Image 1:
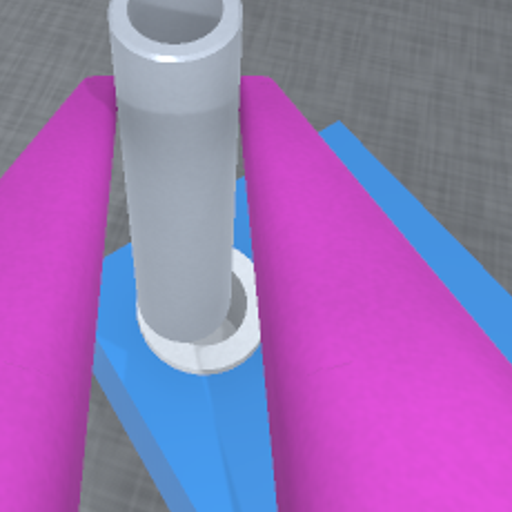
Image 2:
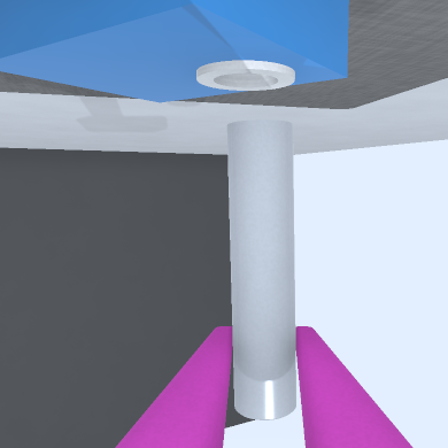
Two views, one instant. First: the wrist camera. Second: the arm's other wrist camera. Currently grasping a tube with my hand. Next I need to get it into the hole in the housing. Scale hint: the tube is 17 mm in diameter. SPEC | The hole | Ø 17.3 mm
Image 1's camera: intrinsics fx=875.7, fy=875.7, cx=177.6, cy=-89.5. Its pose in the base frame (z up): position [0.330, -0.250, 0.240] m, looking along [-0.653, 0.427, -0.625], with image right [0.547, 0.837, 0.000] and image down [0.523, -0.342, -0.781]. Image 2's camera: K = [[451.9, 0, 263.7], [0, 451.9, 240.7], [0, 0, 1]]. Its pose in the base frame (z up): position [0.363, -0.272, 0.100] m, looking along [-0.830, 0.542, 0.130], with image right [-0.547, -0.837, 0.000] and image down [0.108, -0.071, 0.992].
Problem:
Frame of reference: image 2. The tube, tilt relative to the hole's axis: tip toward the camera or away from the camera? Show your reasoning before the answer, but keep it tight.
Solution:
If it were straight, the tube would be seen about 83° from end-on
It's seen about 81° from end-on
Its back end leans 83 - 81 = 2° toward the camera, so its tip points away from the camera
Answer: away
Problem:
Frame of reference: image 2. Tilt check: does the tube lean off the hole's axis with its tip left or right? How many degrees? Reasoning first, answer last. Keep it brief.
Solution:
Tip at [259, 125]
50 mm back along its center line: [263, 314]
If it were straight, that would be at [260, 313]
The difference has a component of 3.5 px right
At about 3.69 px/mm, that's 3.5 / 3.69 = 0.9 mm
Its back end leans asin(0.9 / 50) = 1° that way, so its tip points left
Answer: left, 1 deg
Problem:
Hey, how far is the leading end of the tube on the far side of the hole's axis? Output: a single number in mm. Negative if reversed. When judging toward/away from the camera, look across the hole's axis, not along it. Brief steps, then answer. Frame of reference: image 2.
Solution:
Image 2: tip at [259, 125], hole at [245, 80]
Image 1: tip at [184, 294], hole at [202, 301]
Let g be the gap along the axis, d the offset away from image 2's camera, and s the offset to the right in image 2
s ≈ 3.6 mm
In image 2 it looks 10.7 mm out along the axis: 0.98 g + 0.21 d = 10.7
In image 1 it looks 0.9 mm out along the axis: 0.46 g + 0.89 d - 0.03 s = 0.9
Solving: g = 12.0 mm, d = -5.1 mm
Answer: -5.1
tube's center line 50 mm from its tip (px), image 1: [178, 129]
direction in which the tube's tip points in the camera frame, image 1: [0.02, 0.76, 0.65]
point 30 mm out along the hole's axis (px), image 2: [246, 194]
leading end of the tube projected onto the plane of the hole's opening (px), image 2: [259, 76]
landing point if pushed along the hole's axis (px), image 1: [183, 326]
